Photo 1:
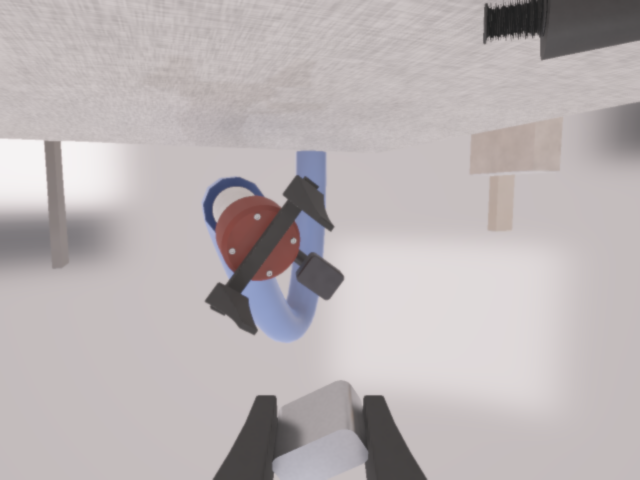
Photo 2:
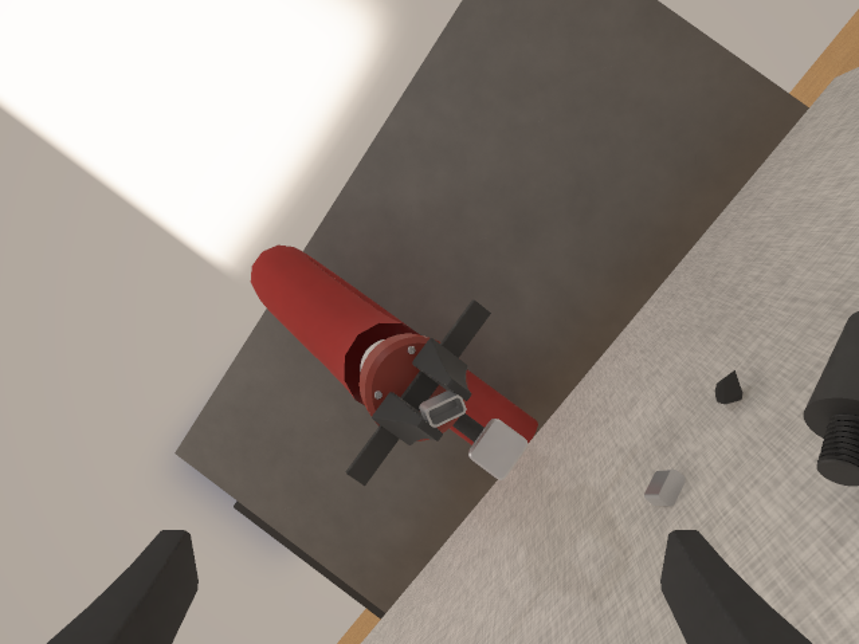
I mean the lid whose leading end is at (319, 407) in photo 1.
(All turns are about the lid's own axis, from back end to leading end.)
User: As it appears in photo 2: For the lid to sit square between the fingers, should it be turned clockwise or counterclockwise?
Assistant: counterclockwise
